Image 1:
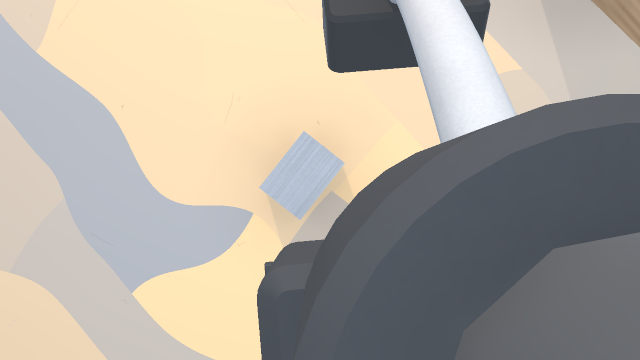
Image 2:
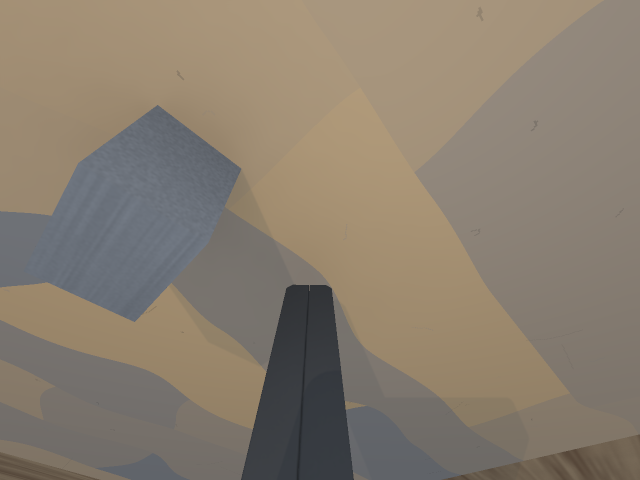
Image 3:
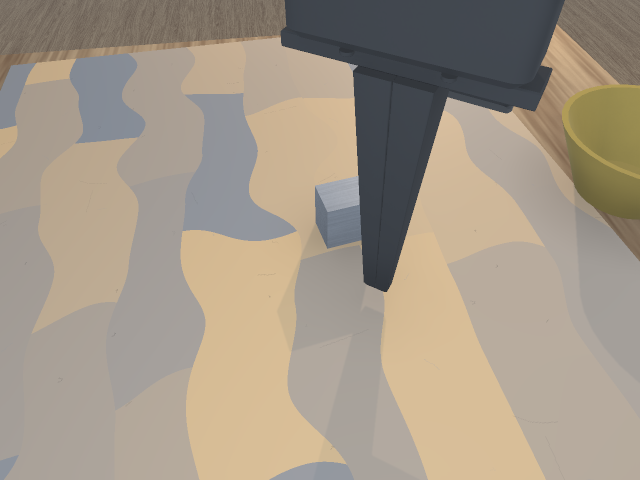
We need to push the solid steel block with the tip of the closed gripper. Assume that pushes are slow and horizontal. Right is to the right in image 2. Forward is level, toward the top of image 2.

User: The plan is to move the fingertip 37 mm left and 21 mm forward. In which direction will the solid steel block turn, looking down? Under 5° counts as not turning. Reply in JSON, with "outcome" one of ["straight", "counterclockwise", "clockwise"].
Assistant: {"outcome": "clockwise"}
